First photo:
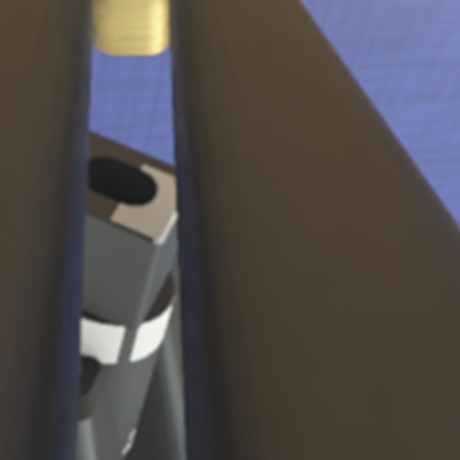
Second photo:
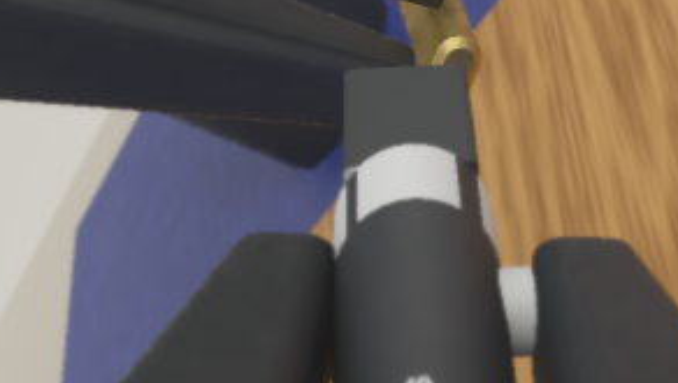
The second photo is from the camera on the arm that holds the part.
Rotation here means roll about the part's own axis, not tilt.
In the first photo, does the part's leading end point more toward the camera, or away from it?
Toward
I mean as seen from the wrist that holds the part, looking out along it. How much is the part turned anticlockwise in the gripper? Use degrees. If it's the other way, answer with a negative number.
2
